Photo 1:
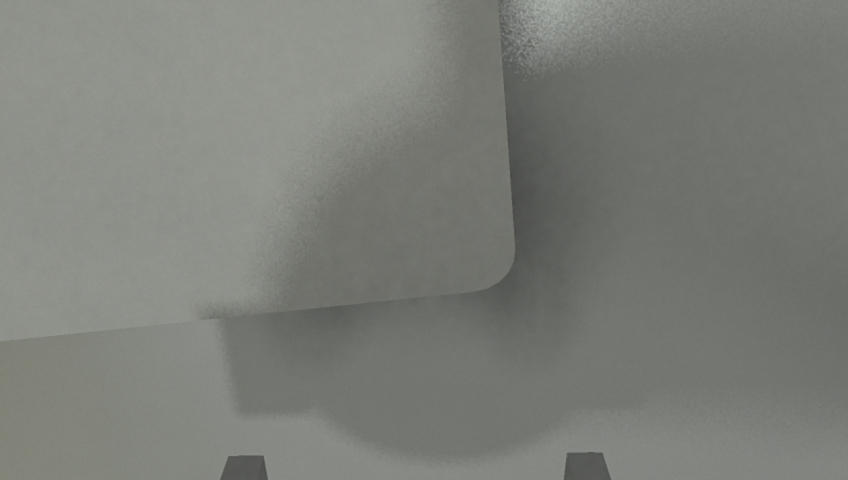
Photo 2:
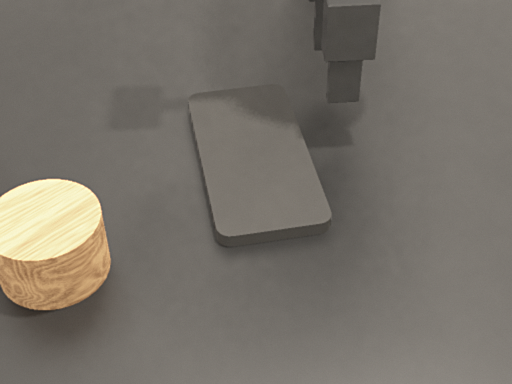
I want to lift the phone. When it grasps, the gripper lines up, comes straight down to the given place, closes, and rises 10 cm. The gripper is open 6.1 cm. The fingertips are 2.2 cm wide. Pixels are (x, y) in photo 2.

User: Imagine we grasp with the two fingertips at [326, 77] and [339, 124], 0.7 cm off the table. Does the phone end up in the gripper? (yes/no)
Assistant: no
